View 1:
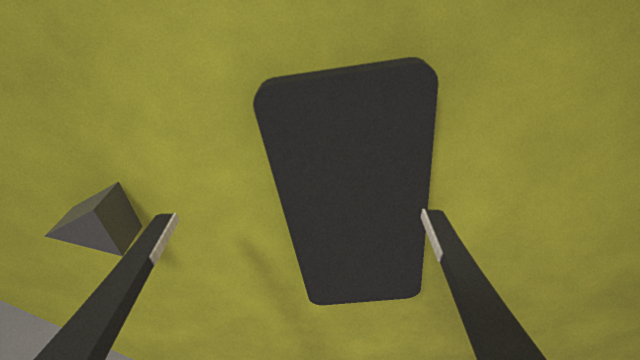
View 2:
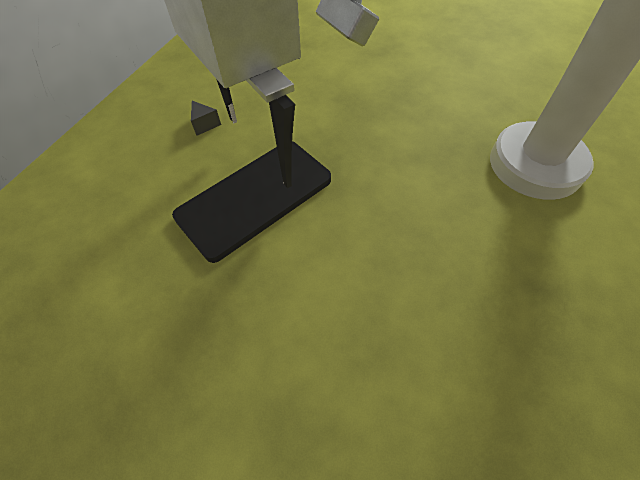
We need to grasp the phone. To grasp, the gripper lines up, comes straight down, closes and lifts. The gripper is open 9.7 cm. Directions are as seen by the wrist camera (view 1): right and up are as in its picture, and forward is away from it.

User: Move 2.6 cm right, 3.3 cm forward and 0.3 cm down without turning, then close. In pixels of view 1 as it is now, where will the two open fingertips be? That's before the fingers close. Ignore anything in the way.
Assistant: (260, 215) and (452, 212)

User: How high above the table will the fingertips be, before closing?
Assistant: 0.5 cm

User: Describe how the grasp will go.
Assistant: It's held firmly, and lifts cleanly.
